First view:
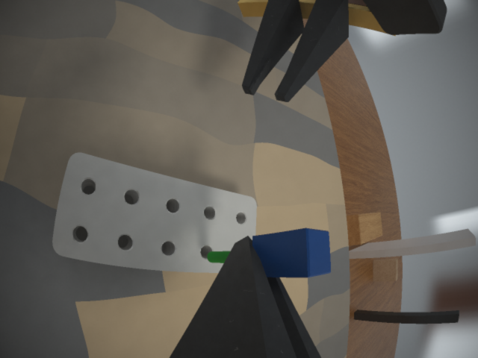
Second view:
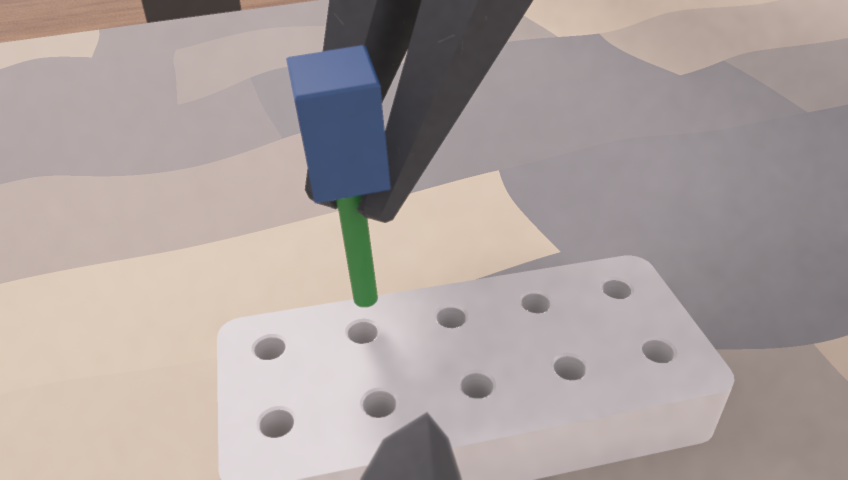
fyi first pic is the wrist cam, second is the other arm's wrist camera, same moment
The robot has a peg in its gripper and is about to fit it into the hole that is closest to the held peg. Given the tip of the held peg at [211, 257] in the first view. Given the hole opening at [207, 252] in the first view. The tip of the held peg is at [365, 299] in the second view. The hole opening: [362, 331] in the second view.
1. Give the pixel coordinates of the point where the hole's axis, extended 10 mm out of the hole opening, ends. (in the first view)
[217, 253]

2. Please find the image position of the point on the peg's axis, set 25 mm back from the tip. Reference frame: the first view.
[247, 256]

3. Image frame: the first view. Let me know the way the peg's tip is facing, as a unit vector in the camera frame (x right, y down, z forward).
[-0.66, 0.28, 0.70]

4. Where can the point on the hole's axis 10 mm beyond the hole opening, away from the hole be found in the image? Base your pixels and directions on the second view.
[359, 298]

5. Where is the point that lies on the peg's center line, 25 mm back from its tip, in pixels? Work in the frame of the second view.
[353, 214]

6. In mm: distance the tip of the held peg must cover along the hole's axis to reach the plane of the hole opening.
7.3 mm

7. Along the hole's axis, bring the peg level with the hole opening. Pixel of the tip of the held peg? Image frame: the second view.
[367, 323]

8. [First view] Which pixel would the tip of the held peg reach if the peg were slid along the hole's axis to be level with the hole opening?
[204, 255]

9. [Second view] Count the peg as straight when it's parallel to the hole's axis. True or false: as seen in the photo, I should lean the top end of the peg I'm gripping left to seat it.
False

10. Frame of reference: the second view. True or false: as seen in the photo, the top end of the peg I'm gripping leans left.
True

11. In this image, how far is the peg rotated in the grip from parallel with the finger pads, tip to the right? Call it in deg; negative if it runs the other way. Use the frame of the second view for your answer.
0

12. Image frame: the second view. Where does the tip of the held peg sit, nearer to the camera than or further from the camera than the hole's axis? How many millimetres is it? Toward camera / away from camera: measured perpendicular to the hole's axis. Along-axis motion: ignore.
further, 2.2 mm

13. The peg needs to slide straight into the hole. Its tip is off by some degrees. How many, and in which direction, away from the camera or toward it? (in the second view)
5 degrees, away from the camera.

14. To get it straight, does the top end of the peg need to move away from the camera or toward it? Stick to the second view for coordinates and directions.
Away

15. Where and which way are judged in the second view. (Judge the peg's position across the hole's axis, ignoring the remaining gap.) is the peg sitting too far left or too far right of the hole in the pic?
too far right

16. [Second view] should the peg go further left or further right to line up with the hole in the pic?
further left

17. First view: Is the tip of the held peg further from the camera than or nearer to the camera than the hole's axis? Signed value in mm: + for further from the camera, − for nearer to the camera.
-1.3

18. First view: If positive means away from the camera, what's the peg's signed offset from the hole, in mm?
-1.3 mm
